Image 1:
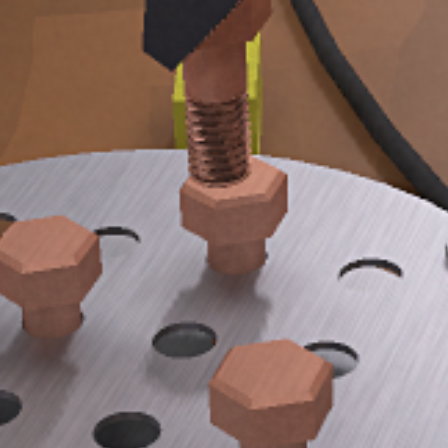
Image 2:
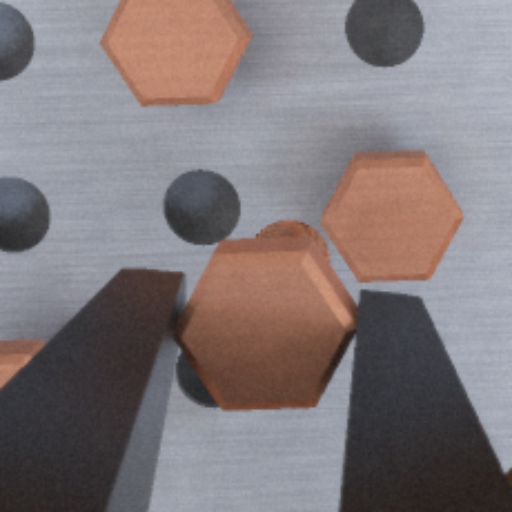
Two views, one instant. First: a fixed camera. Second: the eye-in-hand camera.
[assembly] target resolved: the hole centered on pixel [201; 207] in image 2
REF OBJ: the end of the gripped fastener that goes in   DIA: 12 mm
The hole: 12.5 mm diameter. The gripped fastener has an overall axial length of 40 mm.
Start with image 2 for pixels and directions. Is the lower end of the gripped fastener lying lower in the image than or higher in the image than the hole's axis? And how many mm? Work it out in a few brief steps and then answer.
Tip at [289, 259], hole at [201, 207]
Gap along the axis ≈ 27.9 mm
Pushed straight in, it lands at [300, 222]
Its miss has a component of 15.5 px toward the bottom of the picture
Scale that way ≈ 6.06 px/mm
Offset = 15.5 / 6.06 = 2.6 mm
So: lower, 2.6 mm
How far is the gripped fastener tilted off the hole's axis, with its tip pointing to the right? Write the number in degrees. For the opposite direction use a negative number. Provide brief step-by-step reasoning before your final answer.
Tip at [289, 259]
30 mm back along its center line: [271, 312]
If it were straight, that would be at [273, 311]
The difference has a component of 2.2 px to the left
At about 8.27 px/mm, that's 2.2 / 8.27 = 0.3 mm
Its tail end leans asin(0.3 / 30) = 1° that way, so its tip points to the right
So: 1
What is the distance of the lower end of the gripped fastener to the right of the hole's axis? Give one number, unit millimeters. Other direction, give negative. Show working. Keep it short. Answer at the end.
Tip at [289, 259], hole at [201, 207]
Gap along the axis ≈ 27.9 mm
Pushed straight in, it lands at [300, 222]
Its miss has a component of 98.0 px to the right
Scale that way ≈ 6.18 px/mm
Offset = 98.0 / 6.18 = 15.9 mm
So: 15.9
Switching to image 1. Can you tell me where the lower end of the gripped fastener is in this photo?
[220, 173]
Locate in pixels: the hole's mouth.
[184, 340]
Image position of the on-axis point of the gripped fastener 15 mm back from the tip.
[216, 101]
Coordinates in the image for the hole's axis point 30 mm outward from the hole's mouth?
[175, 203]
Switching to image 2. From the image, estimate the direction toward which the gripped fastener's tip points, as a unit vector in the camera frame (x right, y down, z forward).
[-0.02, -0.21, 0.98]
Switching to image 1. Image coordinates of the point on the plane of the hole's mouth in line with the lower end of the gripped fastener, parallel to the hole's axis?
[226, 298]
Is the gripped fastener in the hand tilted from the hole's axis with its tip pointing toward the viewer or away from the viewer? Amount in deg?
away, 1 degree
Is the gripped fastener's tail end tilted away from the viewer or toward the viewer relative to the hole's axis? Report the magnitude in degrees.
toward, 1 degree
